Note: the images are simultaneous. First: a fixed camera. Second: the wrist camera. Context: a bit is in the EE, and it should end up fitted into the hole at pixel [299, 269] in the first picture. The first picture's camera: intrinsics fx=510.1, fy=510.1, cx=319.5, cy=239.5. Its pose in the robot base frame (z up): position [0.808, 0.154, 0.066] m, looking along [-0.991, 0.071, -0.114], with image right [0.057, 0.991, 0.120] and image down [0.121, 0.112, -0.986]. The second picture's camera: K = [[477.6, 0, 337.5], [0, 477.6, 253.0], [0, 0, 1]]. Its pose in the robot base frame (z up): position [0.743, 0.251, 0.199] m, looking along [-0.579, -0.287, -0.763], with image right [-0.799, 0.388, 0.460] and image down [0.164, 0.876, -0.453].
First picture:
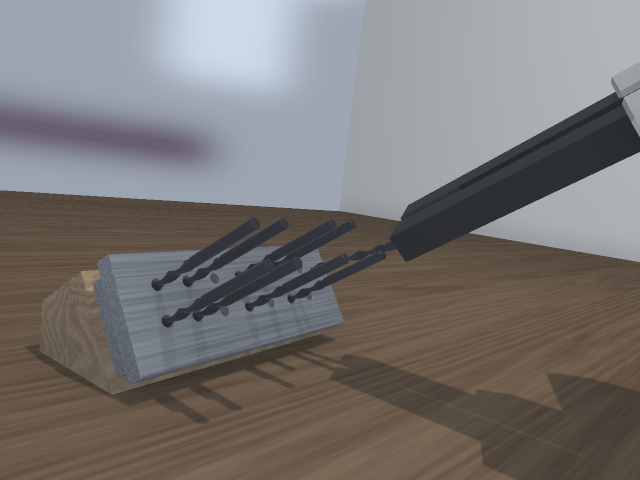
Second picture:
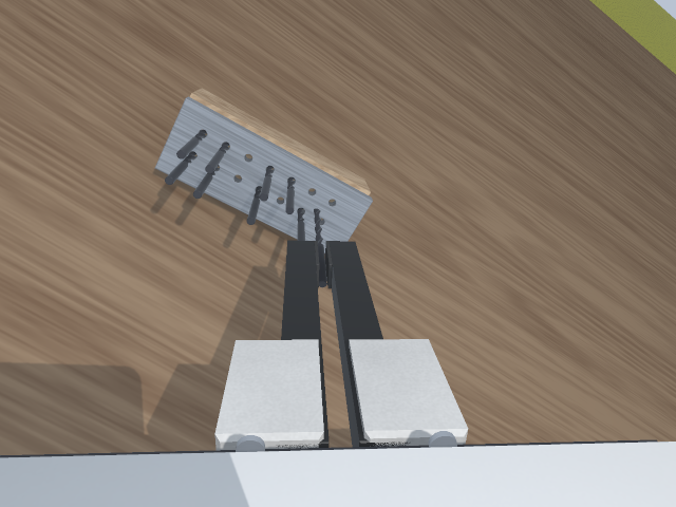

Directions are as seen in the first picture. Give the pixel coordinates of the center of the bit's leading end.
(312, 269)

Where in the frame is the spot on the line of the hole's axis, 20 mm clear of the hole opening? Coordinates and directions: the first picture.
(337, 249)

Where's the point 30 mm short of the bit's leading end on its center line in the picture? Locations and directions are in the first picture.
(381, 248)

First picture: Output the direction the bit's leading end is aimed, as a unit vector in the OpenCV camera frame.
[-0.82, 0.27, 0.51]

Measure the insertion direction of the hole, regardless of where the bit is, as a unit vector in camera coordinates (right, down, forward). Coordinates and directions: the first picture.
[-0.74, 0.40, 0.55]

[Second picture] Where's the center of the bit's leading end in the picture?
(317, 210)

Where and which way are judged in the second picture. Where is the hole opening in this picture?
(332, 202)

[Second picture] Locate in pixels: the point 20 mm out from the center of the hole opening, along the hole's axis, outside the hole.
(335, 216)

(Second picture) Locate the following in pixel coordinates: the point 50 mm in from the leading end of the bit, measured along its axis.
(321, 271)

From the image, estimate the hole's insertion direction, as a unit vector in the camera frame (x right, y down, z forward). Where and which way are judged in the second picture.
[-0.07, -0.41, 0.91]

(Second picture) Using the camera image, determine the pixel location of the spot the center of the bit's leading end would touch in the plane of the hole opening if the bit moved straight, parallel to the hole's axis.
(316, 203)

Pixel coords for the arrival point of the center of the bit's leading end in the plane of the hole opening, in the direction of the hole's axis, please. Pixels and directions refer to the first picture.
(292, 279)

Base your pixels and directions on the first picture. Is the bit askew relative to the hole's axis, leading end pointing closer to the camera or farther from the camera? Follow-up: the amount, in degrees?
Closer, 3 degrees

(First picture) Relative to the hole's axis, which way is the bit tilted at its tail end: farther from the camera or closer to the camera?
Farther

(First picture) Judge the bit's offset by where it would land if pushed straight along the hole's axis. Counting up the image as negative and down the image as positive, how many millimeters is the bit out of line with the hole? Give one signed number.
+2.3 mm

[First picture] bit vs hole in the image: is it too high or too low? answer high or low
low

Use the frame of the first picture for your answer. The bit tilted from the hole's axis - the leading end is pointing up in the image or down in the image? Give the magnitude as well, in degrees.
Up, 9 degrees

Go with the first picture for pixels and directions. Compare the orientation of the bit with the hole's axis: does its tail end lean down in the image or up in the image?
Down

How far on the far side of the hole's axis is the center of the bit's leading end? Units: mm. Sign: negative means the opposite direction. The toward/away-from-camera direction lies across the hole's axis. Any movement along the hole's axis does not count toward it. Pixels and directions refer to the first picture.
-7.4

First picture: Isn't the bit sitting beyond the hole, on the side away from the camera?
No

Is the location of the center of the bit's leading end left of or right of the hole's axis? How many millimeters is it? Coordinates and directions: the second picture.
Left, 7.7 mm

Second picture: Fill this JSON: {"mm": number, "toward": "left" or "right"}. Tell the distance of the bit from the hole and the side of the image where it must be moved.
{"mm": 7.7, "toward": "right"}
